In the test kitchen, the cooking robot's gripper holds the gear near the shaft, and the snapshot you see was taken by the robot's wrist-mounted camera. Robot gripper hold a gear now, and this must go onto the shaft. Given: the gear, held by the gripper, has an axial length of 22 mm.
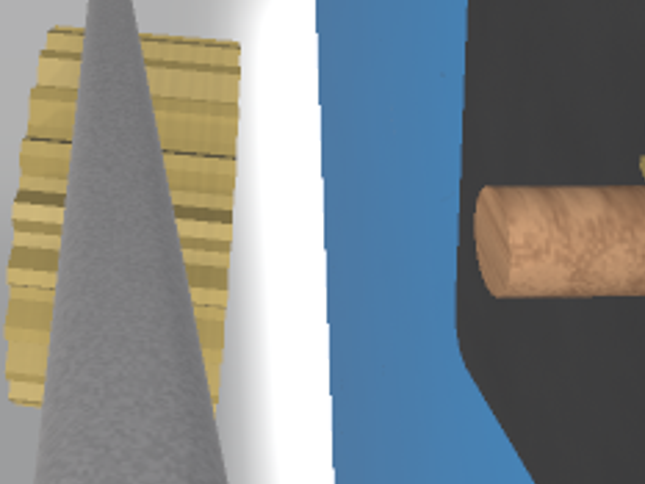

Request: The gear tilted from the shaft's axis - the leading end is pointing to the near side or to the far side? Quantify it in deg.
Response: near side, 5°

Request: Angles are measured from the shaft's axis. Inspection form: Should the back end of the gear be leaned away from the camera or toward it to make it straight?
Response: The back end should be leaned 5° toward the camera.

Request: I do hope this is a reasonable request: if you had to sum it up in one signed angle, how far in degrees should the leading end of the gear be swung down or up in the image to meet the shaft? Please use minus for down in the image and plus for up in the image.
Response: +6°

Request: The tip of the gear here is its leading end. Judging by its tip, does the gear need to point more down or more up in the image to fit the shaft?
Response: up

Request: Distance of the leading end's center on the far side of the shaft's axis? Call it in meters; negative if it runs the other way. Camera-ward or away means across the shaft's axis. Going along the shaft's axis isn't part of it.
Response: -0.0146

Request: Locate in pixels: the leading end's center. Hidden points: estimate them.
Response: [225, 226]

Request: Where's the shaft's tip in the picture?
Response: [492, 241]

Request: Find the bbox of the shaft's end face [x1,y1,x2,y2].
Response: [474, 186, 510, 296]

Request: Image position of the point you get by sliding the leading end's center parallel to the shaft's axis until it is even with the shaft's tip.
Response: [530, 225]
